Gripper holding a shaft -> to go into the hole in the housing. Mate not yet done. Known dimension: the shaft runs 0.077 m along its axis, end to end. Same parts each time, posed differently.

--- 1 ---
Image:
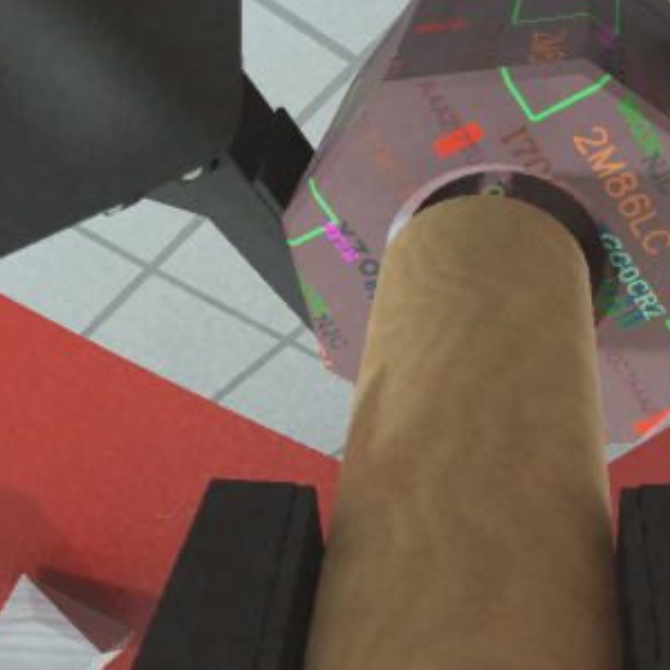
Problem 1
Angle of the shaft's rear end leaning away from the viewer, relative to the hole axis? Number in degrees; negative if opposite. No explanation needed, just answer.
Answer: -2

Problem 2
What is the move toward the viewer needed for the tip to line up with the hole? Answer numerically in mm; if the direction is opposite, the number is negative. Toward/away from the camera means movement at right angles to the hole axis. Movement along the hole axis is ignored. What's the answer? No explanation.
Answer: -0.6

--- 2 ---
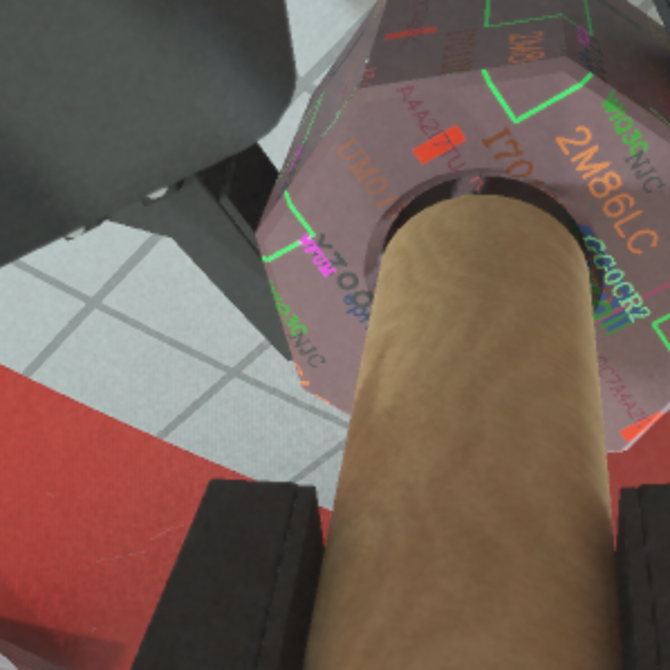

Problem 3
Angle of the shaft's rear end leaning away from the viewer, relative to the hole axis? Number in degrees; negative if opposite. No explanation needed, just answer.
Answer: 0

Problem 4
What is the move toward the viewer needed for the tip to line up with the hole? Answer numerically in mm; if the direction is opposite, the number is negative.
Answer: 0.0

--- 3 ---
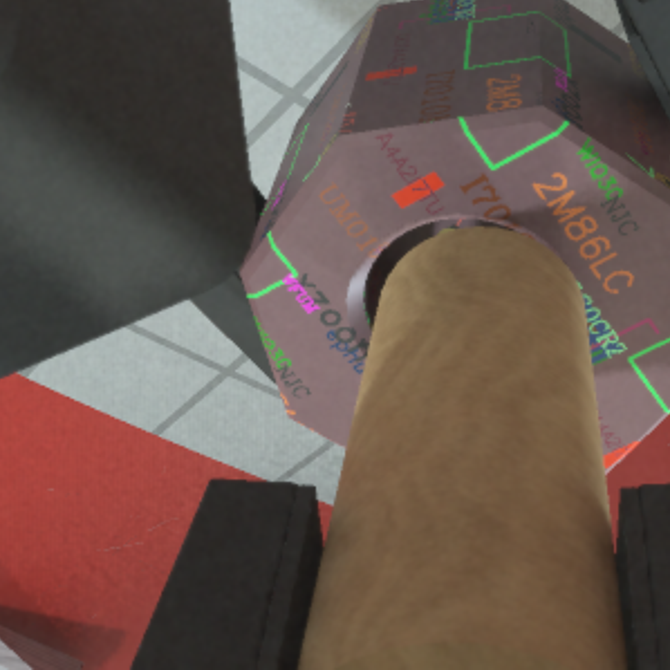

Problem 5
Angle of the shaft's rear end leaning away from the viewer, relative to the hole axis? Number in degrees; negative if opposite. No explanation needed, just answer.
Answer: -8

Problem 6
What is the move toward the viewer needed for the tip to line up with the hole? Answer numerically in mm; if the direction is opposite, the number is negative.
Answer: -1.2
